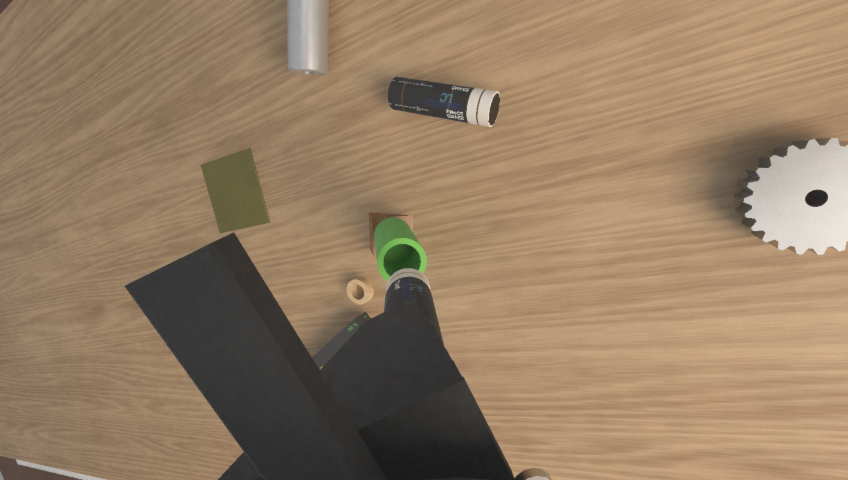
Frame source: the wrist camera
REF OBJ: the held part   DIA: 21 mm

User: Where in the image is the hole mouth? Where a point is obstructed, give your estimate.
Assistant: [402, 262]
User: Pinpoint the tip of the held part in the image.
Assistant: [408, 288]
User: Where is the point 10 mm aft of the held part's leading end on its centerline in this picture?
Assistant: [408, 295]
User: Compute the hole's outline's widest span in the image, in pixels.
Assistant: 38 px
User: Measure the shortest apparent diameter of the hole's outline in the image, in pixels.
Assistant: 36 px
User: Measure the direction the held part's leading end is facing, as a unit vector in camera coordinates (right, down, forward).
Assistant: [-0.07, -0.21, 0.97]
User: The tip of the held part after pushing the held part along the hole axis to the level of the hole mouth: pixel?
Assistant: [401, 268]
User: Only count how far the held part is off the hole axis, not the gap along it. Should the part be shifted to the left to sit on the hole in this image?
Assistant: No
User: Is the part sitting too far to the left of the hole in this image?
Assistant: Yes
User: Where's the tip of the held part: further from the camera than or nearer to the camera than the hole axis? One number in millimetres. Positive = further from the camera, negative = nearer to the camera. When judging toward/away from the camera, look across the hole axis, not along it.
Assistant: 3
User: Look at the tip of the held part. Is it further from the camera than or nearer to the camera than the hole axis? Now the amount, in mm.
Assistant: Further, 3 mm
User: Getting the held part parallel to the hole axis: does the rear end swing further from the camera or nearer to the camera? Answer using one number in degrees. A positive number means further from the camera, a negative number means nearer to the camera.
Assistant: 3
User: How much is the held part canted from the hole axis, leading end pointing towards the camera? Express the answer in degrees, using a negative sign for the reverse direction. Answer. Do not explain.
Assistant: -3
